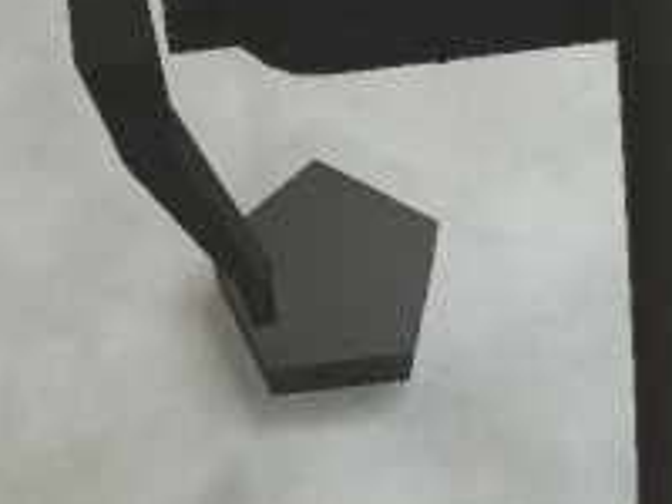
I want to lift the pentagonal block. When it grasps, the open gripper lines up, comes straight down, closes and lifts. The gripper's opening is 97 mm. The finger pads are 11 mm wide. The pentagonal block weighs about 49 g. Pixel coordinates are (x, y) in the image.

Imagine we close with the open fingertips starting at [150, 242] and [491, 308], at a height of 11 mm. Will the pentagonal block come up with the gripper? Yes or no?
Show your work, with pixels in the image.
Way in: clear.
The fingers overlap it by 9 mm from their tips.
Width at the pads: 59 mm
Once gripped, the pads press on it head-on.
Weight: about 49 g
Center of mass: [329, 284], 3 mm horizontally from the middle of where it's gripped
The pads can hold that.
Answer: Yes
